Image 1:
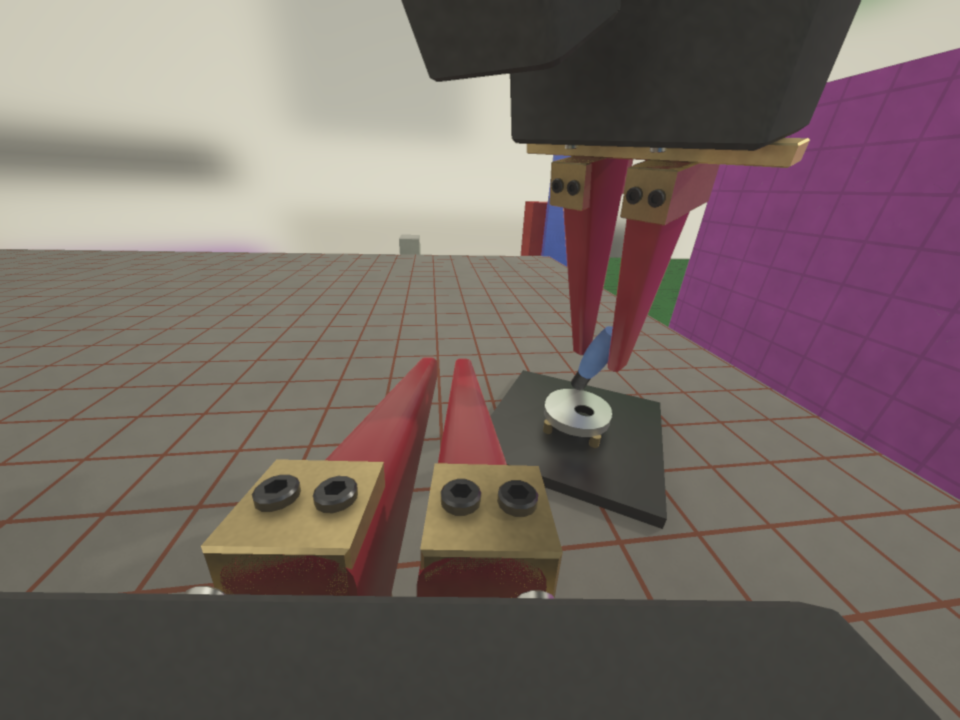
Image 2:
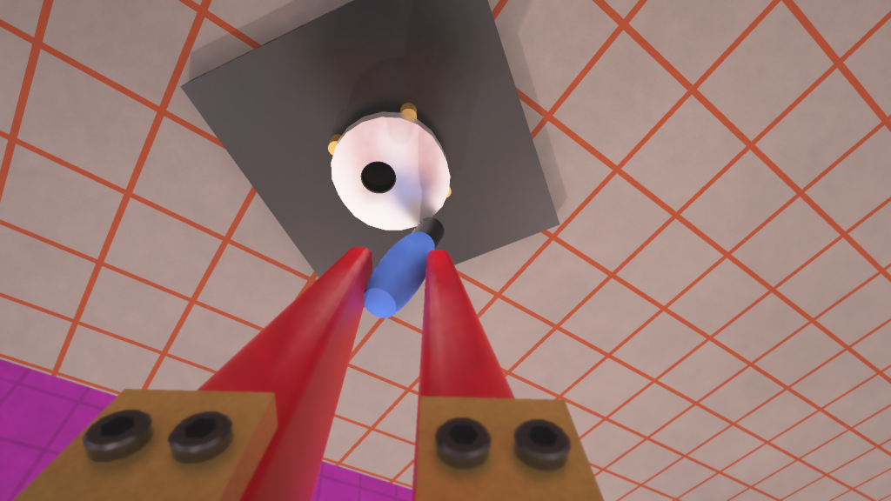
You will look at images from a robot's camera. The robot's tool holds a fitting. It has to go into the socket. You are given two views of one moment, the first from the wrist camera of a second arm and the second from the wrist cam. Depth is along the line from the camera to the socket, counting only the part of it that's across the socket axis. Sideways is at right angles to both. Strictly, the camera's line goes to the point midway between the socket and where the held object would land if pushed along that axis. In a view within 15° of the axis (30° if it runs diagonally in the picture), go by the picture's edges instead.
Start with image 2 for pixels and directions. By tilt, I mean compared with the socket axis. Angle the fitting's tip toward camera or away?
toward
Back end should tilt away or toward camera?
away
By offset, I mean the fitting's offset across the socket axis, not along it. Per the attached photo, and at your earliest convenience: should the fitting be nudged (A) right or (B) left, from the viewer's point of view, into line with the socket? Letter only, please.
B
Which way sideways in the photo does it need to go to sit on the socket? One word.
left
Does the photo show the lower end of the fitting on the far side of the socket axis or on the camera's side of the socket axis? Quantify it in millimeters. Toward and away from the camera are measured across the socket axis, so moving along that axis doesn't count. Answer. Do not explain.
far side, 18.0 mm
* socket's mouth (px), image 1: (584, 410)
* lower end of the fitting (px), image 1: (577, 384)
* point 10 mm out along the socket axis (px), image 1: (587, 395)
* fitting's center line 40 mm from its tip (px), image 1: (609, 337)
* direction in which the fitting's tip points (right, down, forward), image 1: [-0.24, 0.69, 0.69]
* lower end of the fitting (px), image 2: (431, 228)
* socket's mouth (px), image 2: (378, 177)
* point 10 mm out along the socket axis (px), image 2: (377, 191)
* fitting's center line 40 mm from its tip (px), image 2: (385, 295)
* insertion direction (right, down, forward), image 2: [-0.08, -0.55, 0.83]
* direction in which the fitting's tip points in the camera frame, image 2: [0.28, -0.48, 0.83]
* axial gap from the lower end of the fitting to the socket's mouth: 1.7 mm
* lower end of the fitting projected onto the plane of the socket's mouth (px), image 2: (431, 226)
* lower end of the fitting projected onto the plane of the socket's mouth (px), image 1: (576, 387)
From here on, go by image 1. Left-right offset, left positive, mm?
6.7 mm
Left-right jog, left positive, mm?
-6.7 mm
